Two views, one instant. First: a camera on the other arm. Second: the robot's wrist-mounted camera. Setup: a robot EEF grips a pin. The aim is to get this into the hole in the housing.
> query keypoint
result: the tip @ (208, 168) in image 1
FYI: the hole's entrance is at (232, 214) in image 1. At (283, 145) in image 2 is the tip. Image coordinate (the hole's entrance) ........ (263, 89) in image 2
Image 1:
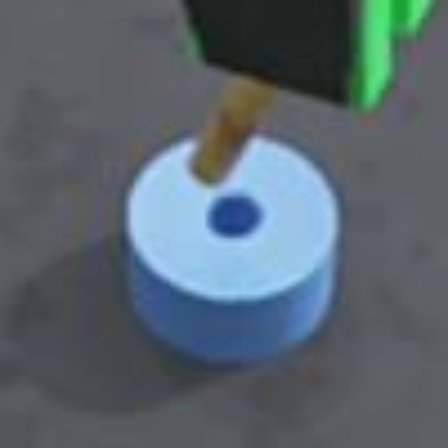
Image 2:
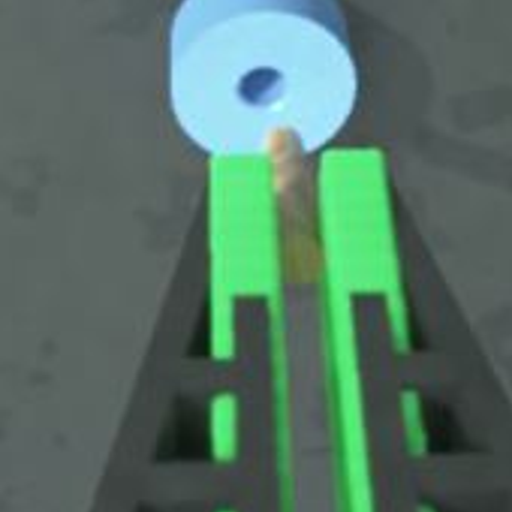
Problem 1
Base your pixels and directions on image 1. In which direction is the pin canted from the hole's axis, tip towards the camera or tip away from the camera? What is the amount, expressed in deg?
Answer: away, 7 deg
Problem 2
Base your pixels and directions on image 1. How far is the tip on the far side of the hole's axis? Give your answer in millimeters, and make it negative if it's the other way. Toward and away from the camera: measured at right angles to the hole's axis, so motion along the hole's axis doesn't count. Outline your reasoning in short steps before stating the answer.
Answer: Image 1: tip at (208, 168), hole at (232, 214)
Image 2: tip at (283, 145), hole at (263, 89)
Let g be the gap along the axis, d the offset away from image 1's camera, and s the offset to the right in image 1
s ≈ -2.3 mm
In image 1 it looks 3.9 mm out along the axis: 0.63 g + 0.77 d + 0.01 s = 3.9
In image 2 it looks 1.4 mm across the axis (right is positive): -0.95 d - 0.32 s = 1.4
Solving: g = 7.1 mm, d = -0.7 mm
Final answer: -0.7
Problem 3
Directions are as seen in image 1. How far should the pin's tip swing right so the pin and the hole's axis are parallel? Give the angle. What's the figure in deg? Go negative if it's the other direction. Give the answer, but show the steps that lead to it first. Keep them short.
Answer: Tip at (208, 168)
10 mm back along its center line: (245, 106)
If it were straight, that would be at (210, 91)
The difference has a component of 35.6 px right
At about 11.69 px/mm, that's 35.6 / 11.69 = 3.0 mm
Its tail end leans asin(3.0 / 10) = 17° that way, so its tip points left
Final answer: 17
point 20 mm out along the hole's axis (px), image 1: (237, 63)
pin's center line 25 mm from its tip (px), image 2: (297, 241)
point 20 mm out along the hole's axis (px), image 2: (276, 217)
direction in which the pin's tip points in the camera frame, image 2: [-0.06, -0.15, 0.99]
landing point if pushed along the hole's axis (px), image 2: (279, 103)
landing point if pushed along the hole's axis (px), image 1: (207, 219)
